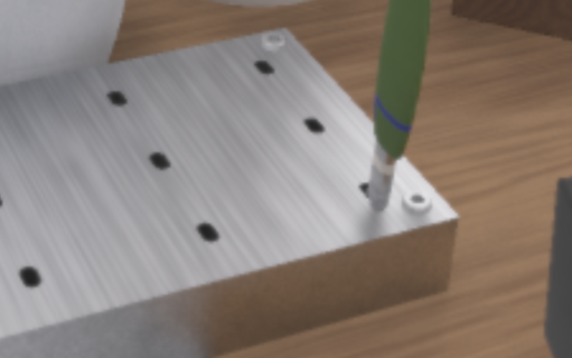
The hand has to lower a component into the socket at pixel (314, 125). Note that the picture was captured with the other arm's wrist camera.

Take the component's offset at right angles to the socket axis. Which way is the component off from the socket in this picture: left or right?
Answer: right
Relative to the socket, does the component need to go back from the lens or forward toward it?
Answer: Back from the lens, 24 mm.
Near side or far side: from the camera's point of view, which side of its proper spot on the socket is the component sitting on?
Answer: Near side
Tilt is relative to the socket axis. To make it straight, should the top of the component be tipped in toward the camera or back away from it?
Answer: It should be tipped 3 degrees back away from the camera.
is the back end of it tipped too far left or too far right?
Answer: right
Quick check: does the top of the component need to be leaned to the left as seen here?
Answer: Yes.
